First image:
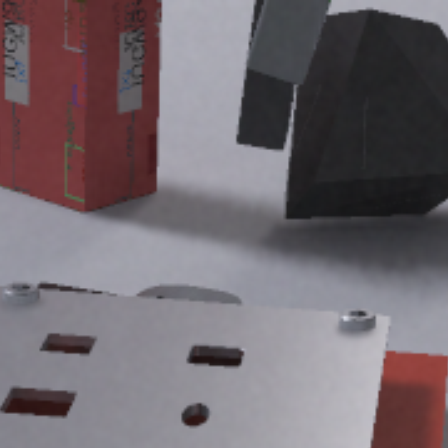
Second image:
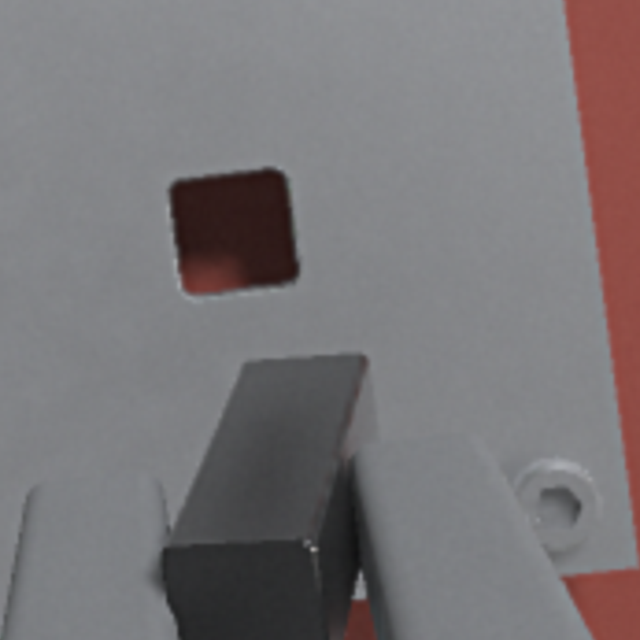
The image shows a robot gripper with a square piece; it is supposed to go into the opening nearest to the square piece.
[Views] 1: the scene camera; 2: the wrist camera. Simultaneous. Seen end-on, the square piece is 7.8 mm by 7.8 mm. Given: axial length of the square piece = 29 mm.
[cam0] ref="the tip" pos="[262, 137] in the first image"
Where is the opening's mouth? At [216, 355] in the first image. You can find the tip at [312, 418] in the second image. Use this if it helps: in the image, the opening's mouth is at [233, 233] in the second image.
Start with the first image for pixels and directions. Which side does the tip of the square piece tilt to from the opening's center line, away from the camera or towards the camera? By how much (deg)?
12° away
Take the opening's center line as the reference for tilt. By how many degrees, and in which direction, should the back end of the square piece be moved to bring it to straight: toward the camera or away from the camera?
12°, away from the camera
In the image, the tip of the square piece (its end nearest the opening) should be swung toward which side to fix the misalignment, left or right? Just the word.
right
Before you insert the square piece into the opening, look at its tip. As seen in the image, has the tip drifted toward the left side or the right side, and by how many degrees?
The left side, 5 degrees
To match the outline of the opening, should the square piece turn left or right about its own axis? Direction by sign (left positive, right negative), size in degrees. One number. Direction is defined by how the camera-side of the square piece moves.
0
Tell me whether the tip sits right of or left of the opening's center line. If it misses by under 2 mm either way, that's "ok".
right
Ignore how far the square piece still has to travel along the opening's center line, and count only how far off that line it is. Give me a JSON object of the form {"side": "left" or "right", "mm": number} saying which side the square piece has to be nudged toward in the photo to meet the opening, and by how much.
{"side": "left", "mm": 6}
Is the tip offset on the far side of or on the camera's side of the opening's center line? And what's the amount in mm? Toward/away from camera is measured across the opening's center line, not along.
2 mm to the far side
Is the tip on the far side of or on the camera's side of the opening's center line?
far side
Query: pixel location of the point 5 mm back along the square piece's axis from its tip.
[266, 109]
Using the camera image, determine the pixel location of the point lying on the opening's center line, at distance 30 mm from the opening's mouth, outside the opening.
[223, 181]
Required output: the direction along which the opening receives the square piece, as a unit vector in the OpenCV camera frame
[-0.04, 0.89, 0.46]
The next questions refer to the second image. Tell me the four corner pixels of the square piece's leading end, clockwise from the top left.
[238, 360], [368, 351], [385, 476], [256, 484]
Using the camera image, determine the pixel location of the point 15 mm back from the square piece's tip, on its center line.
[281, 511]
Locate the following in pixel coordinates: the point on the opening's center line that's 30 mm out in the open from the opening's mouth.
[251, 306]
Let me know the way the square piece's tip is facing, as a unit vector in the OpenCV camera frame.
[0.25, -0.15, 0.96]
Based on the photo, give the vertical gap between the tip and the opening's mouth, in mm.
37
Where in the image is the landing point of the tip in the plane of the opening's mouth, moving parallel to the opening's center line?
[278, 307]
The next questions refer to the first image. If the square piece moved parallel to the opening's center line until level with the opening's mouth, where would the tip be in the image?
[251, 353]
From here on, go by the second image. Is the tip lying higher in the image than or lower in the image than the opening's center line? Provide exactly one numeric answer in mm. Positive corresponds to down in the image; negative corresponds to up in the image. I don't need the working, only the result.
5
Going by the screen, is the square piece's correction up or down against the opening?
The correction is up on the screen.
